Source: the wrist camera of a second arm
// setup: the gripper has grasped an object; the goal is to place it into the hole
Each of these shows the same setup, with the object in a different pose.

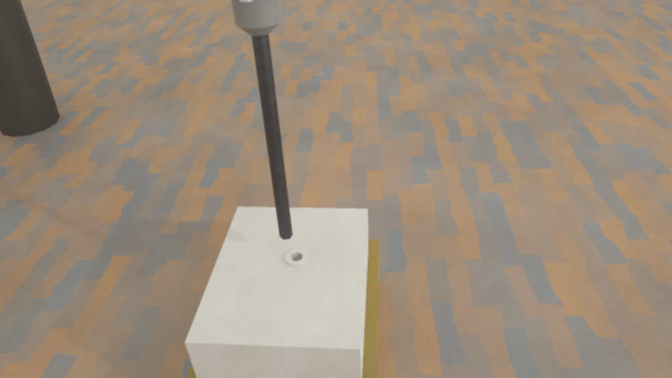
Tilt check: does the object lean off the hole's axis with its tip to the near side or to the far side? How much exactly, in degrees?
0°
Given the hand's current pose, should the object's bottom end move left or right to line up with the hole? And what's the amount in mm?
3 mm right
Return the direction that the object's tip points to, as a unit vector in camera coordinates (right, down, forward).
[0.04, 0.81, 0.58]

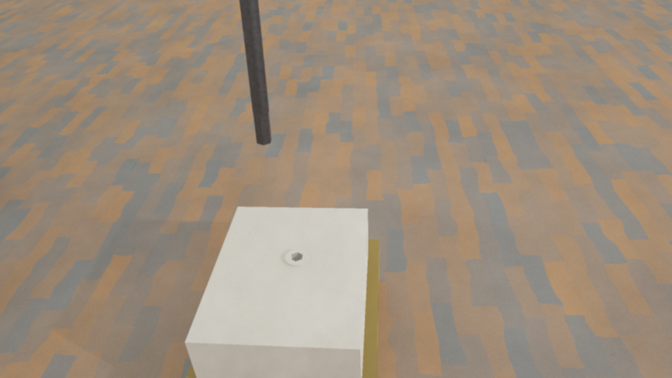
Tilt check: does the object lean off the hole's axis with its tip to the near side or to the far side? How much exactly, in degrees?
1° to the near side
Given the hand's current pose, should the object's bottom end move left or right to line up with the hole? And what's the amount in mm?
6 mm right
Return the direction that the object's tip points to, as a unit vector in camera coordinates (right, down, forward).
[0.02, 0.82, 0.57]
